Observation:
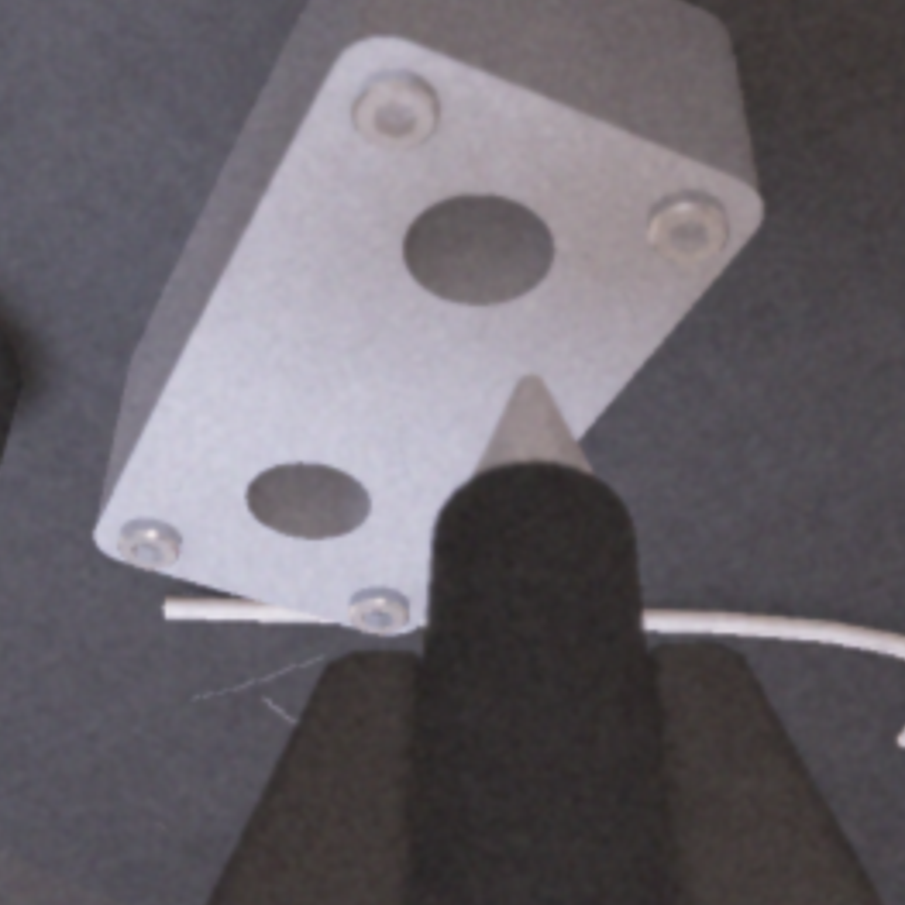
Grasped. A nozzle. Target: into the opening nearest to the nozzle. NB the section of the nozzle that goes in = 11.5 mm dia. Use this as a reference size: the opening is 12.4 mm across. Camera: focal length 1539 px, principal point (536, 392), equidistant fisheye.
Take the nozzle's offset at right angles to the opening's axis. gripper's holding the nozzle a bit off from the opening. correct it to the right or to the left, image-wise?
to the left
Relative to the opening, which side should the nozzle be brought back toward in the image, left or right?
Left
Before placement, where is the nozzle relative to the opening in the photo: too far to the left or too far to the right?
It's too far to the right.
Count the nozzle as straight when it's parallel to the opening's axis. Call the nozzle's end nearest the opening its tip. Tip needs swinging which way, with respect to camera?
Toward the camera.
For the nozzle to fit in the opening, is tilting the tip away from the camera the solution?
No
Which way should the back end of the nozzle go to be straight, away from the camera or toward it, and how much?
Away from the camera, 16 degrees.
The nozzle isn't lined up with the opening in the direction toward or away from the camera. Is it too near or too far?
Too far
